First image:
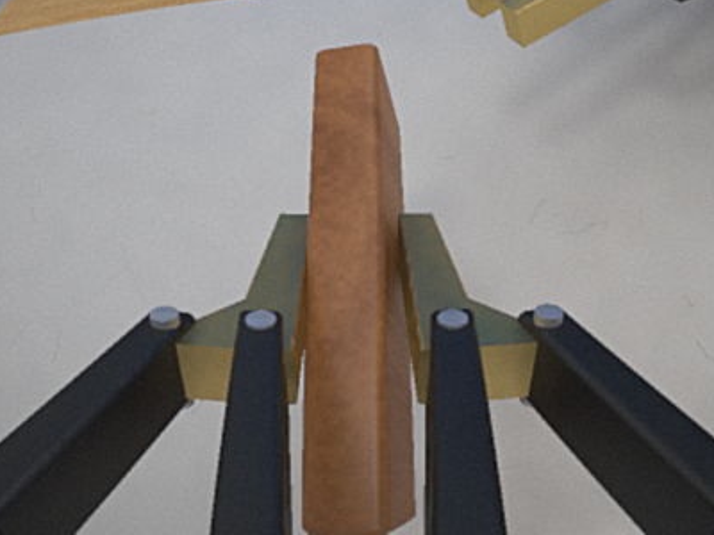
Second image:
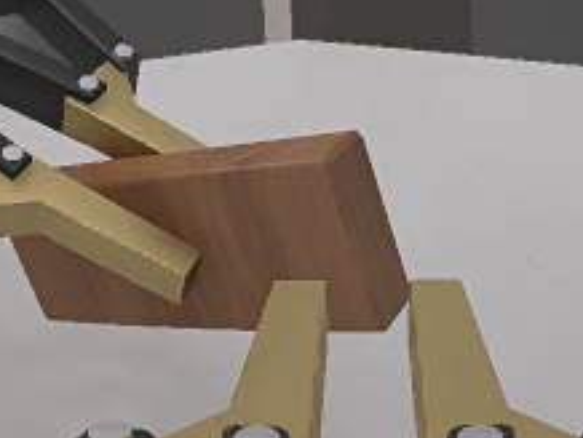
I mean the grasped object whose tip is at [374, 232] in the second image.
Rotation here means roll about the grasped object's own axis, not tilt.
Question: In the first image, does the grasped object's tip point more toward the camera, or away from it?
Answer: Away

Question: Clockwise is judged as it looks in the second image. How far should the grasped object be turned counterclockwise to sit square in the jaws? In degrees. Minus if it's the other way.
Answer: 12
